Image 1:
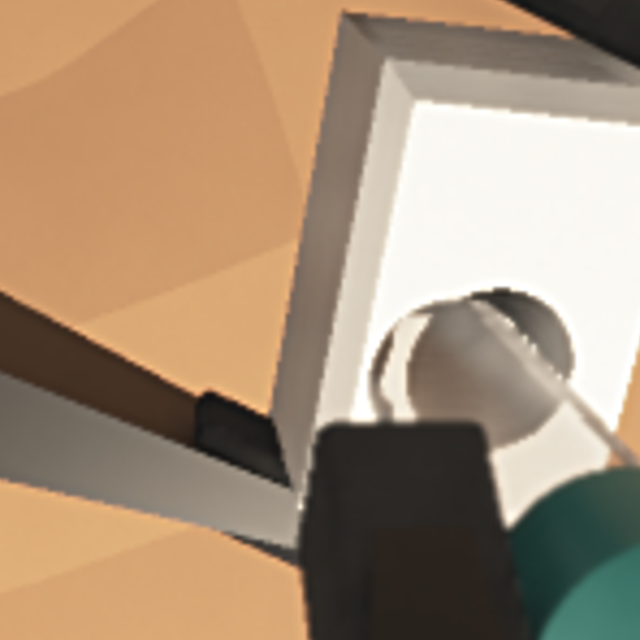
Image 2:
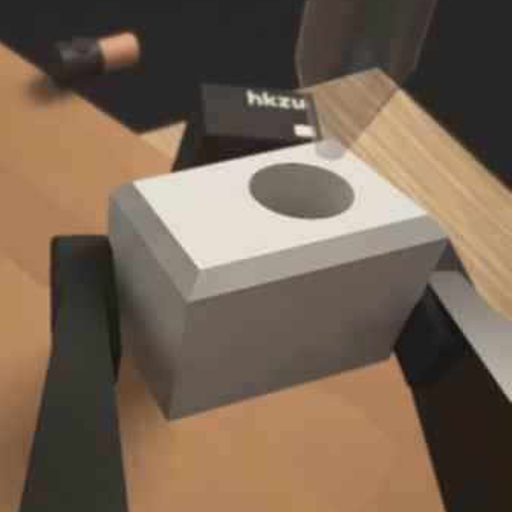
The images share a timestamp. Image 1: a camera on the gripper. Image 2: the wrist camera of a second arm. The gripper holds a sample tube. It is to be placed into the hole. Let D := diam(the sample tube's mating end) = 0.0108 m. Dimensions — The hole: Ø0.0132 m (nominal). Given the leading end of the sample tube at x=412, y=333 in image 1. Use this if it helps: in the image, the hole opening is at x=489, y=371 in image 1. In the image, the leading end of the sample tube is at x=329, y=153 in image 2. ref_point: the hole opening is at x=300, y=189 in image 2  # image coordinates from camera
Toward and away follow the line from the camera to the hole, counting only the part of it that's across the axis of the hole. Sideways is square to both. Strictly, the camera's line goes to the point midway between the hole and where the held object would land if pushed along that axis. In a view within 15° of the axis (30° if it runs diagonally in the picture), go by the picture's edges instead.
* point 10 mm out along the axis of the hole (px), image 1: x=518, y=414
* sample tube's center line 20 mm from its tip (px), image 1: x=488, y=430
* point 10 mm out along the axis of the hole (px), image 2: x=321, y=117
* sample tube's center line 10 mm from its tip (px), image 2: x=354, y=57
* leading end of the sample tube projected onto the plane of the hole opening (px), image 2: x=303, y=240
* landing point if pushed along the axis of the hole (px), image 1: x=385, y=288
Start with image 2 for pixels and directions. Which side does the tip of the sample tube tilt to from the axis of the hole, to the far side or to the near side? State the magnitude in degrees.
2.3° to the near side
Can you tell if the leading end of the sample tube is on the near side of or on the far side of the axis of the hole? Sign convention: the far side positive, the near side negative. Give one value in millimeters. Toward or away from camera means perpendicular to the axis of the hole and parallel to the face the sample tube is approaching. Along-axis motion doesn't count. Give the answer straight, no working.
-10.8
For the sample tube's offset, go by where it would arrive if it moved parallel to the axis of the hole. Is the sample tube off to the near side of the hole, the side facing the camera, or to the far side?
near
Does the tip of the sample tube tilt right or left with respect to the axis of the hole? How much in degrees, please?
2.4° right
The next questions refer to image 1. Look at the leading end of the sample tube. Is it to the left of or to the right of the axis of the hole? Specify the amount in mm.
8.8 mm left
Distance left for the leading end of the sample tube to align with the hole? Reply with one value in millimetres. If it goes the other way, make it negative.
-8.8
